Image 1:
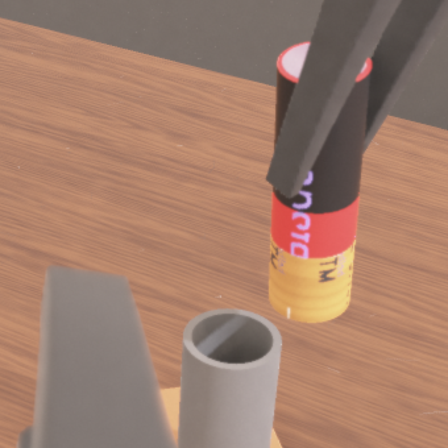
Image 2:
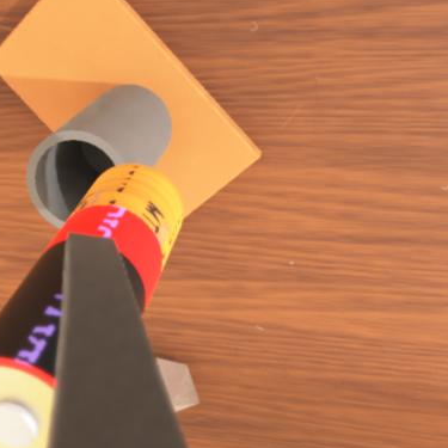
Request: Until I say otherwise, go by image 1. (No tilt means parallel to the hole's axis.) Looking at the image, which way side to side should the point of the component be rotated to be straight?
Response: Left

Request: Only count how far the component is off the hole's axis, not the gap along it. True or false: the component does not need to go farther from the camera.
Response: False

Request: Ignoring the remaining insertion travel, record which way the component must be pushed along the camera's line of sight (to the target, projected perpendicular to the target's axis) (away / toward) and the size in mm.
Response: Away, 5 mm

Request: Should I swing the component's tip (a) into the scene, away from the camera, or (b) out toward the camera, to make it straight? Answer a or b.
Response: b

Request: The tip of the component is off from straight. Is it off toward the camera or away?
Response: away

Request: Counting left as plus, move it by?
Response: 19 mm

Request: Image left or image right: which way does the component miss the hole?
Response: Image right

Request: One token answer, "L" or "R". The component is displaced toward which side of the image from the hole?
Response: R
